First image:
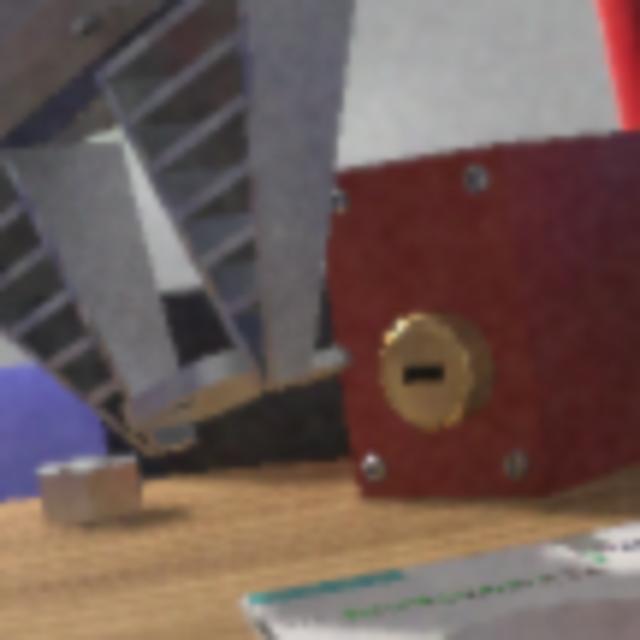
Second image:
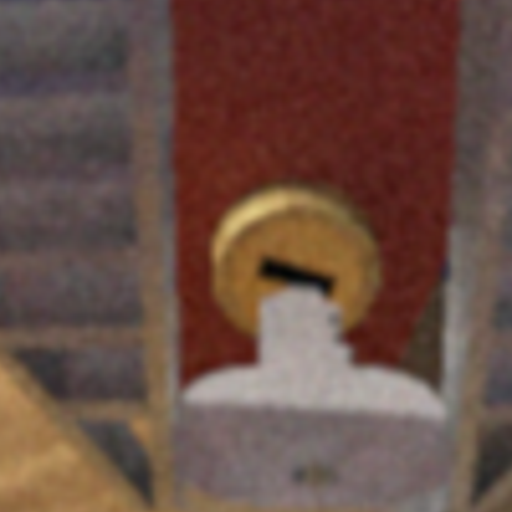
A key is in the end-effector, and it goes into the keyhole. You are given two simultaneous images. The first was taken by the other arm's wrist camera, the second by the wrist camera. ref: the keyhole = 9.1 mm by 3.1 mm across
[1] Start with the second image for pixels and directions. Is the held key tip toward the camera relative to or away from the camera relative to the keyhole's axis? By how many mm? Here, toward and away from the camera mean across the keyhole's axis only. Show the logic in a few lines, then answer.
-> The second image: tip at [303, 299], keyhole at [296, 276]
The first image: tip at [345, 358], keyhole at [423, 373]
Let g be the gap along the axis, d the offset away from the second image's camera, and s the offset to the right in the second image
s ≈ 0.6 mm
In the second image it looks 2.5 mm out along the axis: 0.43 g + 0.9 d = 2.5
In the first image it looks 11.6 mm out along the axis: 0.64 g - 0.2 d - 0.74 s = 11.6
Solving: g = 17.1 mm, d = -5.4 mm
Final answer: Toward, 5.4 mm
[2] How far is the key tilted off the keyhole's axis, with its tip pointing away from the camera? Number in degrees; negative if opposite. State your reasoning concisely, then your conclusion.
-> Tip at [303, 299]
30 mm back along its center line: [311, 448]
If it were straight, that would be at [312, 448]
The difference has a component of 0.2 px toward the camera
At about 9.58 px/mm, that's 0.2 / 9.58 = 0.0 mm
Its rear end leans asin(0.0 / 30) = 0° that way
Final answer: 0
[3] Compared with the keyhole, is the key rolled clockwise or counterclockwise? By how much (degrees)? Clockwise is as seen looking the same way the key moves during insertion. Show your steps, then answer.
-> Across its tip, its midline runs from [291, 299] to [316, 300]
Matched to the keyhole, that would run from [291, 296] to [315, 303]
So it's rolled about 19° counterclockwise
Final answer: Counterclockwise, 19°
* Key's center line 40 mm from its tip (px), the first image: [164, 397]
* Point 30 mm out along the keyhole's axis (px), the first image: [303, 403]
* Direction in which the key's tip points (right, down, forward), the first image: [0.58, -0.04, 0.81]
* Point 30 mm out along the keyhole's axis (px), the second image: [303, 405]
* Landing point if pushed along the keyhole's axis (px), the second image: [299, 234]
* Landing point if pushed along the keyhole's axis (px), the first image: [411, 343]
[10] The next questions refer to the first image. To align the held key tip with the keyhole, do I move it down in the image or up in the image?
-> Down
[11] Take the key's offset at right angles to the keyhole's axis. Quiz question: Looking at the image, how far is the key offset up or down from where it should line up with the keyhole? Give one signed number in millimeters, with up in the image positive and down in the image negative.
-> +5.4 mm
